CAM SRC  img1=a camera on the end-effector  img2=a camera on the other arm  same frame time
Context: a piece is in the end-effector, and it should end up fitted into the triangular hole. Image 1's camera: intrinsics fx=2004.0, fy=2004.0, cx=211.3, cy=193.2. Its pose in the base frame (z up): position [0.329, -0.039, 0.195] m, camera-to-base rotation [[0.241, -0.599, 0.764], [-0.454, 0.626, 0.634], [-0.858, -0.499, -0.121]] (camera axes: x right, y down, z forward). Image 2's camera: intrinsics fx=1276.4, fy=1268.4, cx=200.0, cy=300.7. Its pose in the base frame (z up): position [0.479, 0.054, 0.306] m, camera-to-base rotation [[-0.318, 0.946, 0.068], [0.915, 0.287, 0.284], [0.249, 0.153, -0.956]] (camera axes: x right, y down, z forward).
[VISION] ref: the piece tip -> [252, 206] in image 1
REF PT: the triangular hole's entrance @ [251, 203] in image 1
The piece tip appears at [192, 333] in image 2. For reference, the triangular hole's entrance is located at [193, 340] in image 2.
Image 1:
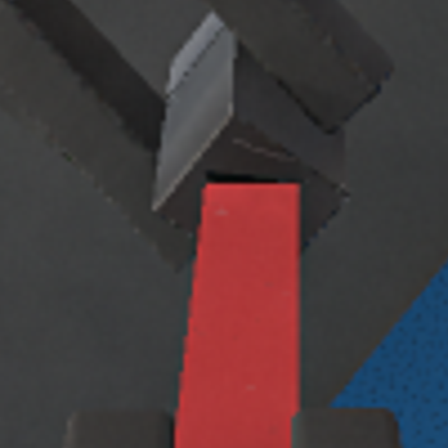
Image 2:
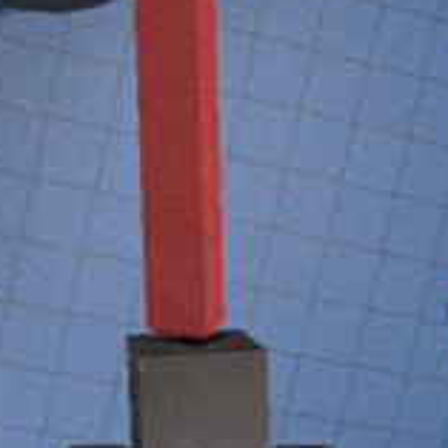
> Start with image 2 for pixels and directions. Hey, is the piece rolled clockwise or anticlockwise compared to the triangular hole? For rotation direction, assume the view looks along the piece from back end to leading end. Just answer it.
anticlockwise
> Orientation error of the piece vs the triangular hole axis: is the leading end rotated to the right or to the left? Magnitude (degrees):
0.1° left
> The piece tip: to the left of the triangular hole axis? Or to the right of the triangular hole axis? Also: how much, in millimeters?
0.1 mm left
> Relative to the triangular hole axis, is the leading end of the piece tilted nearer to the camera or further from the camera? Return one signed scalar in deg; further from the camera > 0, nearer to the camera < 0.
1.2
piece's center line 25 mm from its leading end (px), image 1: [246, 301]
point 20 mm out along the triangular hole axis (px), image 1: [250, 279]
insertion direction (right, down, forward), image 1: [0.02, -0.37, 0.93]
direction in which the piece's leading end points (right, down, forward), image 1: [0.04, -0.36, 0.93]
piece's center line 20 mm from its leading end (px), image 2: [187, 161]
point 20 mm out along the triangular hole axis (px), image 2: [187, 168]
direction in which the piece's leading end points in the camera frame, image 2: [0.03, 0.99, 0.14]
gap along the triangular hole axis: 0.8 mm
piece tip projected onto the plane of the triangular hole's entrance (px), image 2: [192, 339]
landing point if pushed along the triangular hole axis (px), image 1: [252, 203]
